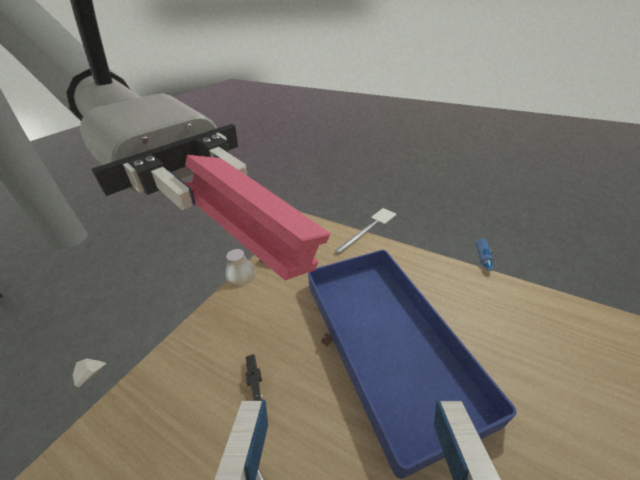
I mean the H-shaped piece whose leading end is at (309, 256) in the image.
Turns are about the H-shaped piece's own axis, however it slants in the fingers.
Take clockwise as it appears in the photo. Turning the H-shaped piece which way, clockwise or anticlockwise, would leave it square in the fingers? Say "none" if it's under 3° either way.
anticlockwise
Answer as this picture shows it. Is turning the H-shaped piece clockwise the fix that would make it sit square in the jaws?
no
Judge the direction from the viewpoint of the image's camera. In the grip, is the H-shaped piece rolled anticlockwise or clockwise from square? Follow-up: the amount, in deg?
clockwise, 25.1°
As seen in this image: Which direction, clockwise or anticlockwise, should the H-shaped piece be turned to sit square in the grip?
anticlockwise
